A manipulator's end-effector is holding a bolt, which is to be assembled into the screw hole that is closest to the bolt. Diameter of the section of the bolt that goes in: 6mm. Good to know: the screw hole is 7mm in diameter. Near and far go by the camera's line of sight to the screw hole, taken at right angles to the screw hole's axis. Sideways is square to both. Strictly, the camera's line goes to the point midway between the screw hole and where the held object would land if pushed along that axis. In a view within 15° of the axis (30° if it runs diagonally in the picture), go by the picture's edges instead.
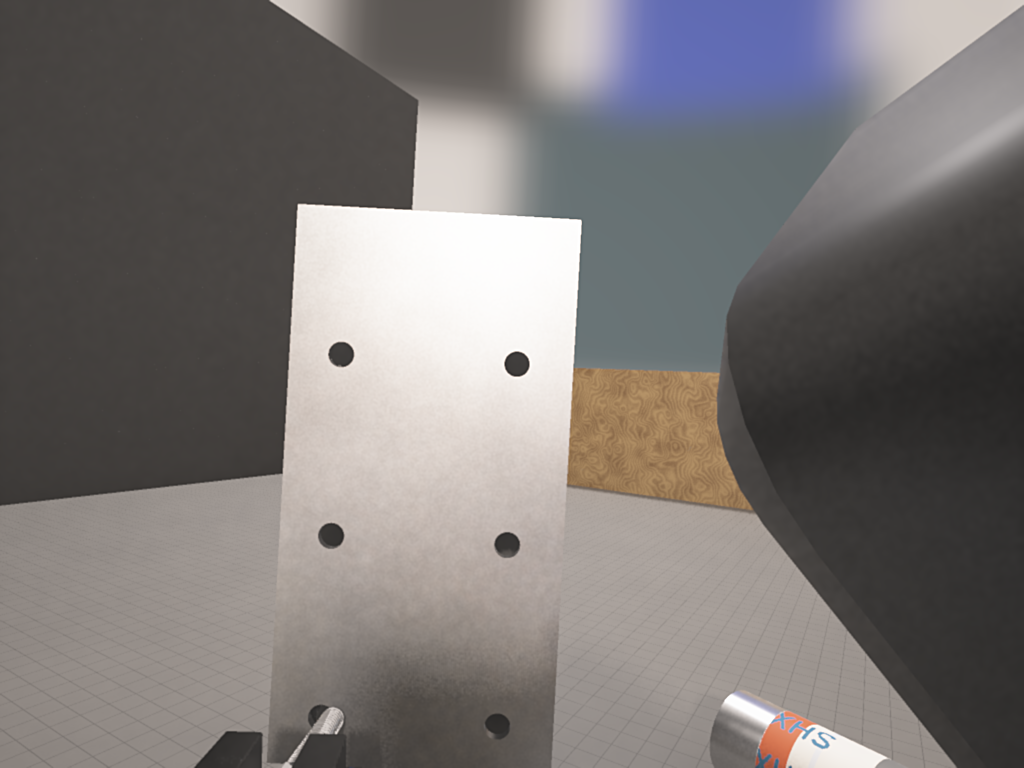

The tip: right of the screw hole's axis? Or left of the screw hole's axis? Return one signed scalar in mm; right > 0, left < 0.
3
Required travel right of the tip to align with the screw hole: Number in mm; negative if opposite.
-3
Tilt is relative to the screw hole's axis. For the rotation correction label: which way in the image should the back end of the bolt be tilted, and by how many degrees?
Right, 4°
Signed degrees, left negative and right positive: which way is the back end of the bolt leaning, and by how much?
-4°
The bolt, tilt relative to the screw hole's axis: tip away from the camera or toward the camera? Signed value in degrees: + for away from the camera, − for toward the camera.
6
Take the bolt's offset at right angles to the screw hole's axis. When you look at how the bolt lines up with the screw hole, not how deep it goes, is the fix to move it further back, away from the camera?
Yes
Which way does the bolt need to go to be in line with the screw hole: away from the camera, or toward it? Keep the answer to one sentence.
It needs to go away from the camera.
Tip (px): (332, 718)
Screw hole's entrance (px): (320, 717)
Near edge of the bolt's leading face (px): (338, 708)
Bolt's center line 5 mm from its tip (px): (327, 727)
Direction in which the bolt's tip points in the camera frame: [0.00, 0.12, 0.99]
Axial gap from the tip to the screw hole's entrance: 2 mm
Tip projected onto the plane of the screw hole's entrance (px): (334, 715)
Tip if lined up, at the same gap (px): (318, 721)
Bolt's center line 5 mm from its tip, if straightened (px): (327, 729)
